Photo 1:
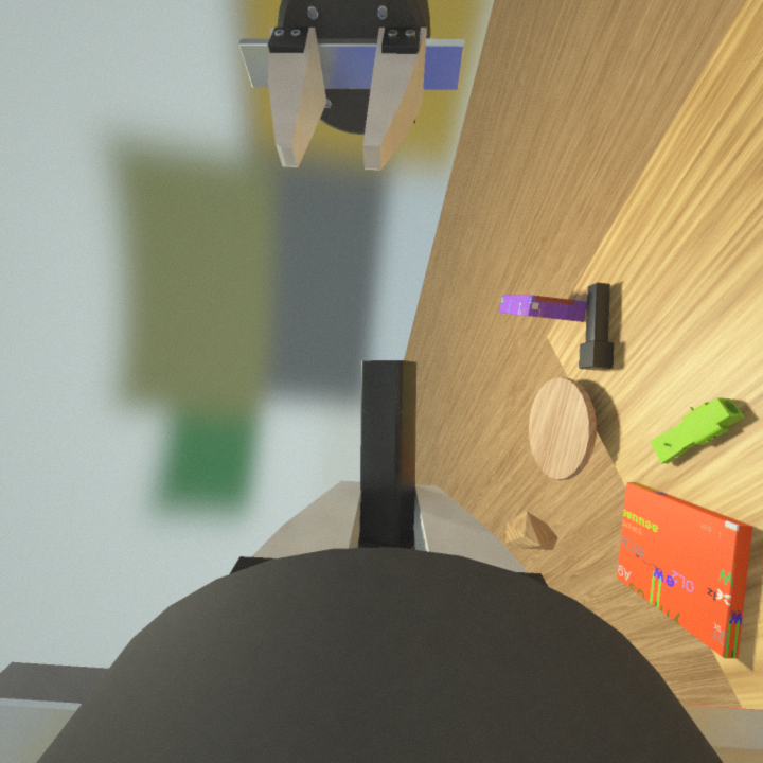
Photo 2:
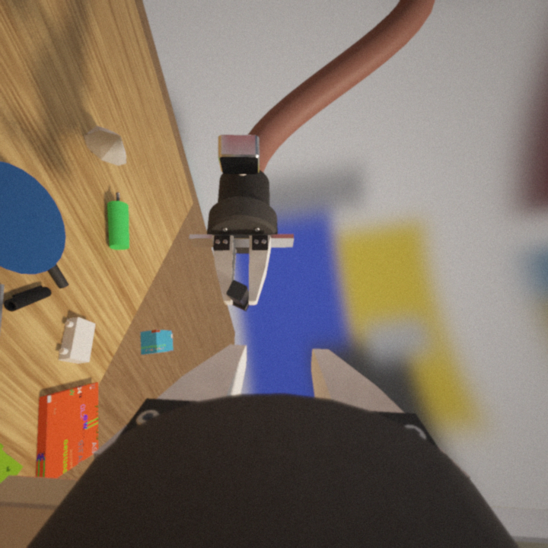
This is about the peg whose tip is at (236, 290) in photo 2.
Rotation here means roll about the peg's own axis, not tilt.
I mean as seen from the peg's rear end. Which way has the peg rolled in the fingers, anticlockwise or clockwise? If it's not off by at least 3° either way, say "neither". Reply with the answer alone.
Anticlockwise
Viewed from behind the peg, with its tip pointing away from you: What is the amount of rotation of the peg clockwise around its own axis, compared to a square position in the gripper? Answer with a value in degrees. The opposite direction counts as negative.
-26
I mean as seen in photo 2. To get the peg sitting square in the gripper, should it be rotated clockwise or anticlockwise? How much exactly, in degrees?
Anticlockwise, 26°
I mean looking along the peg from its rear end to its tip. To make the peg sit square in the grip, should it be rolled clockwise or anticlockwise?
Clockwise
